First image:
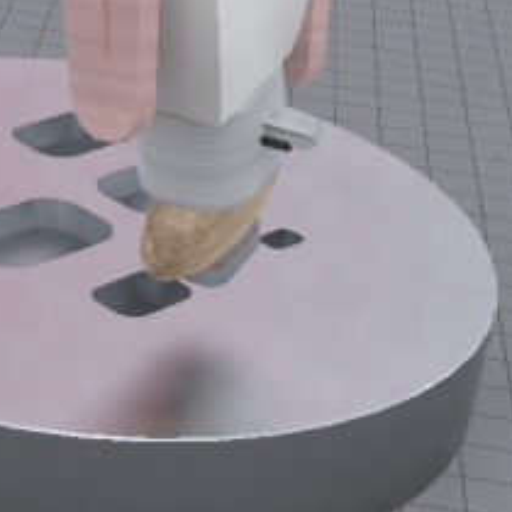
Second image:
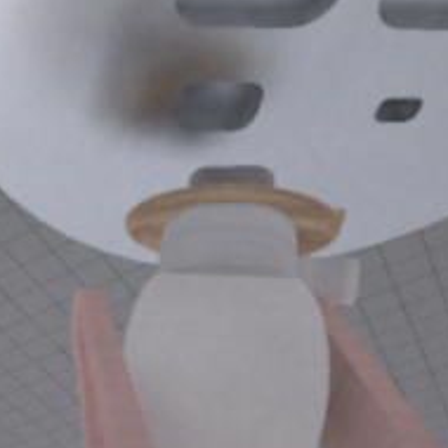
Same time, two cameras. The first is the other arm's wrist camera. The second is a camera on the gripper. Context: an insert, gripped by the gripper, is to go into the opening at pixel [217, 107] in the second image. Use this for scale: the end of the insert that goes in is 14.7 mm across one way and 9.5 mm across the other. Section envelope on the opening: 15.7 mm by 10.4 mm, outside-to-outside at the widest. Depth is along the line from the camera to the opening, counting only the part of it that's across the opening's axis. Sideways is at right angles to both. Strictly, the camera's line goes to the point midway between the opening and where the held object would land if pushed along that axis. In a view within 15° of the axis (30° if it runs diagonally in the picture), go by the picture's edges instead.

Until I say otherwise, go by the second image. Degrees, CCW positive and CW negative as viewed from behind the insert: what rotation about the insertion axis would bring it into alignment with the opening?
-13°

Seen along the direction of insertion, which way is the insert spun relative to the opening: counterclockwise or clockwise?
It's spun counterclockwise.

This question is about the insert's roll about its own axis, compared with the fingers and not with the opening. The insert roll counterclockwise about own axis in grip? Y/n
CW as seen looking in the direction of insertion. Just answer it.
yes

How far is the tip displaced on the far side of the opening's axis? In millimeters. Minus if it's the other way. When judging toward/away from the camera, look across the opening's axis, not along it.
10.4

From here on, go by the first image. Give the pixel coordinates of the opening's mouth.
[142, 293]

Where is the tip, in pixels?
[215, 256]

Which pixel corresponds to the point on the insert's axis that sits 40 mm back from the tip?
[206, 24]

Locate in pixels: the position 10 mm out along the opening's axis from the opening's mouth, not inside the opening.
[150, 235]

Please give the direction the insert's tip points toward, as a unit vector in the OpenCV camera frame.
[0.10, 0.80, 0.60]

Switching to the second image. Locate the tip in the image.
[230, 185]

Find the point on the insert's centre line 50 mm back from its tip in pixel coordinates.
[216, 398]

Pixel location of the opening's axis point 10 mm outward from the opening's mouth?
[229, 140]

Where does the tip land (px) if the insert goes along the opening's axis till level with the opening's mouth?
[218, 152]

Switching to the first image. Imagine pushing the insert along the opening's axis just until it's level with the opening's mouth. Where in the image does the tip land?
[206, 314]
